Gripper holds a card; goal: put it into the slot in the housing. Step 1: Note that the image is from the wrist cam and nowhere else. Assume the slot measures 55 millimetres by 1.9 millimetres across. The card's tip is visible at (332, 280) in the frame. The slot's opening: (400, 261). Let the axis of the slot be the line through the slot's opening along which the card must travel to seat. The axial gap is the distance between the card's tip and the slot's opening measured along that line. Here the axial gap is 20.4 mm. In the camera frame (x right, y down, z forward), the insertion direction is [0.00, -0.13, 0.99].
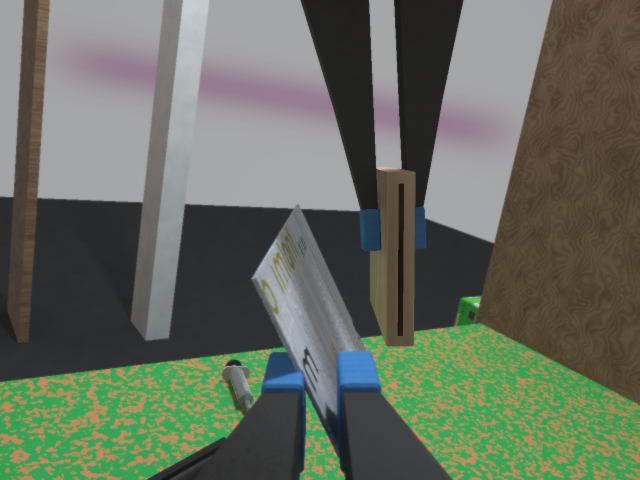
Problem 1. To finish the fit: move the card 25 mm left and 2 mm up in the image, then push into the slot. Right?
No. That move goes the wrong way. Swing the card's tail end 3° right and 3° up in the image, pivoting on its tip. Roll it 24° clockwise, as seen from its tail end. Shift the card 25 mm right and 2 mm up in the image. Then push it straight in.
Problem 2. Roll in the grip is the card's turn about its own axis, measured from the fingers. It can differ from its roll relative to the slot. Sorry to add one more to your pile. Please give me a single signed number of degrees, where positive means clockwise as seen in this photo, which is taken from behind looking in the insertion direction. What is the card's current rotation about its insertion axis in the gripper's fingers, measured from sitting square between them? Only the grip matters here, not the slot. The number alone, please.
-24
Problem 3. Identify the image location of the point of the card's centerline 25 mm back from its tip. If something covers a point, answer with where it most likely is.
(330, 305)
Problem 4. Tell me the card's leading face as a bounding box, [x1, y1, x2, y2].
[297, 207, 365, 350]
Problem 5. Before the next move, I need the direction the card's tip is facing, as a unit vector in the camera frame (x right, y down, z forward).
[0.05, -0.19, 0.98]
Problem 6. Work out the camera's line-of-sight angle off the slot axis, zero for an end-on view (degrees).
14
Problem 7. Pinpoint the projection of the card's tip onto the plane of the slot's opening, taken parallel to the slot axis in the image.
(331, 267)
